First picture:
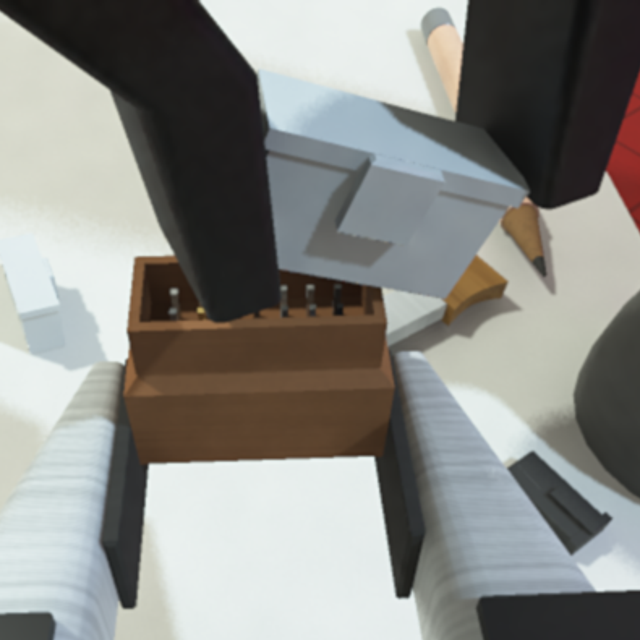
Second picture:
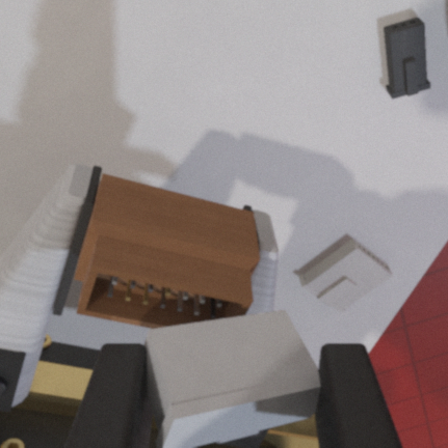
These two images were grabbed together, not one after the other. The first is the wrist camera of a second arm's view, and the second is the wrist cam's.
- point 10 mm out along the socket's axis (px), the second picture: [162, 357]
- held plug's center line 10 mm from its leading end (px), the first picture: [374, 175]
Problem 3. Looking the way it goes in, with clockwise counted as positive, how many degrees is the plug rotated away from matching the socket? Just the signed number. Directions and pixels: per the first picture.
-5
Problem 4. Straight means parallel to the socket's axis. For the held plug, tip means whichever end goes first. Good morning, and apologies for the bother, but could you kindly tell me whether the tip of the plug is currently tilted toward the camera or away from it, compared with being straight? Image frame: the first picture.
Toward
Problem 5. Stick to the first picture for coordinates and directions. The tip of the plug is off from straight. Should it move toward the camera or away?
away
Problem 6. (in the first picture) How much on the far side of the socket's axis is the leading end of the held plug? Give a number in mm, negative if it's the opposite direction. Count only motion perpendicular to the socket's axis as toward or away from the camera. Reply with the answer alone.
1.0
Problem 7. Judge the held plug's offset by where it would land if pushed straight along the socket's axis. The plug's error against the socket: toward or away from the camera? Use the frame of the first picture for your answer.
Away
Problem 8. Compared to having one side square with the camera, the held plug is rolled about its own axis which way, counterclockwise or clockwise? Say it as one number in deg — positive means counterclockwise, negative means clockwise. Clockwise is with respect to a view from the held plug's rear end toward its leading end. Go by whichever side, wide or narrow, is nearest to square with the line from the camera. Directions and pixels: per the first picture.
27
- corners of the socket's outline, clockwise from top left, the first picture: [144, 263], [365, 256], [374, 315], [139, 322]
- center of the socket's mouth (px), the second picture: [165, 307]
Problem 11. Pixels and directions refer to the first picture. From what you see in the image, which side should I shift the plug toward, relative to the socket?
The left
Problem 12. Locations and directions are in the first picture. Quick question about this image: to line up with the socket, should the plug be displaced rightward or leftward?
It should be displaced leftward.
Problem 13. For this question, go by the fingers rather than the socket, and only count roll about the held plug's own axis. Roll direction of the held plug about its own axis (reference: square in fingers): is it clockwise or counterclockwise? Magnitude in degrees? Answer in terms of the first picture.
clockwise, 17°
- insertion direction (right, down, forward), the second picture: [-0.06, -0.57, 0.82]
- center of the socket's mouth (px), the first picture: [256, 288]
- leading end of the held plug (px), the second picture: [213, 334]
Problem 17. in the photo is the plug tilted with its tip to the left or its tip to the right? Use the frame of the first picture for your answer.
left
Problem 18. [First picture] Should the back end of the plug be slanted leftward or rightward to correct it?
It should be slanted leftward.
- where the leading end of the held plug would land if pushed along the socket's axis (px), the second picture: [212, 315]
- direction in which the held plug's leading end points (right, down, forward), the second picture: [-0.37, -0.61, 0.70]
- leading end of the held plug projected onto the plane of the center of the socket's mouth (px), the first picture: [331, 283]
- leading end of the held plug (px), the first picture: [333, 253]
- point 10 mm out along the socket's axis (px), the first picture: [253, 213]
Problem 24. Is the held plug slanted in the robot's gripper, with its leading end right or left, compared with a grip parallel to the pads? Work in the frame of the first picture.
left
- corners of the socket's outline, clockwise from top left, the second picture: [97, 272], [243, 304], [225, 338], [85, 310]
